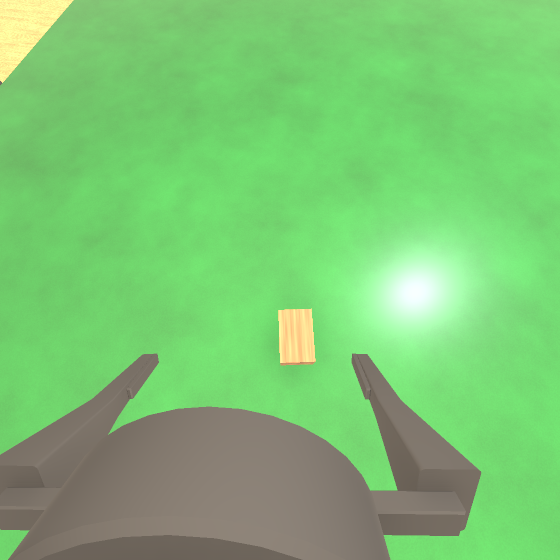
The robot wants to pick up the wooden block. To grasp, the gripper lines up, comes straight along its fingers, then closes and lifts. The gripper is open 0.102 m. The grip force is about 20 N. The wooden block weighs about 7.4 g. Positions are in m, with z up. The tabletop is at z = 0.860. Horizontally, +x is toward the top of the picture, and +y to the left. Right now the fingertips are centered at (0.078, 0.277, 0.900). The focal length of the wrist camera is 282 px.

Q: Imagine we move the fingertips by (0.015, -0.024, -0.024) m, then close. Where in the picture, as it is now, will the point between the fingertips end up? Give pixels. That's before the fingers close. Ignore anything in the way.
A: (297, 337)

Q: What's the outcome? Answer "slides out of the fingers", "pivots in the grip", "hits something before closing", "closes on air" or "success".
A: success
